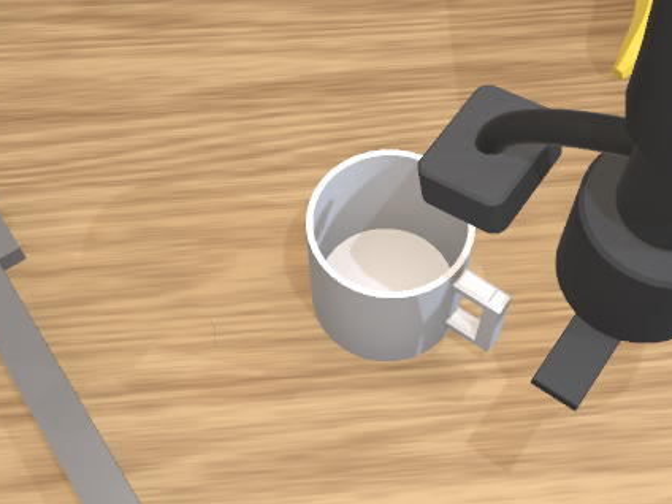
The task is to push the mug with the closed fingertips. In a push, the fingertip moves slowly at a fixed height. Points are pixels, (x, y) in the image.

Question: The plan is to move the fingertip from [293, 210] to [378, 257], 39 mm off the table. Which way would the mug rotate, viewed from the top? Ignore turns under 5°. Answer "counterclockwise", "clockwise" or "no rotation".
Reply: no rotation
